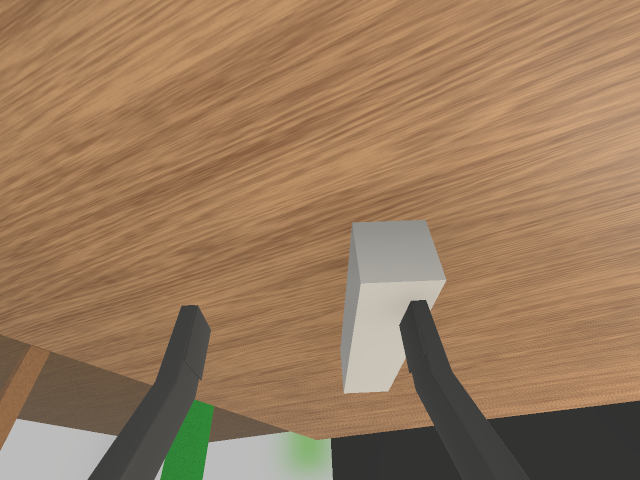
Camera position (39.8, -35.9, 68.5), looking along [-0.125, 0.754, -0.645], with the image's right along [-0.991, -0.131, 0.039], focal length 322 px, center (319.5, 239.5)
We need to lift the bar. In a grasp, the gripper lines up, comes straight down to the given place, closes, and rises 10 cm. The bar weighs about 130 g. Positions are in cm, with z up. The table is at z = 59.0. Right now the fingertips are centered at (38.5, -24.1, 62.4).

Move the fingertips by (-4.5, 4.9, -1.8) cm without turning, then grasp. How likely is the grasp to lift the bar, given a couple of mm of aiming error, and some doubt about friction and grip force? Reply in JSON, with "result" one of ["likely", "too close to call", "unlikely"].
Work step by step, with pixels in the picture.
Open fingertips: (304, 330) and (444, 327)
Their height above the table: 1.6 cm
Way in: clear.
The fingers overlap it by 1.5 cm from their tips.
Width at the pads: 3.2 cm
Once gripped, the pads press on it head-on.
Weight: about 130 g
Center of mass: (374, 327), 0.0 cm horizontally from the middle of where it's gripped
The pads can hold that.
Answer: {"result": "likely"}
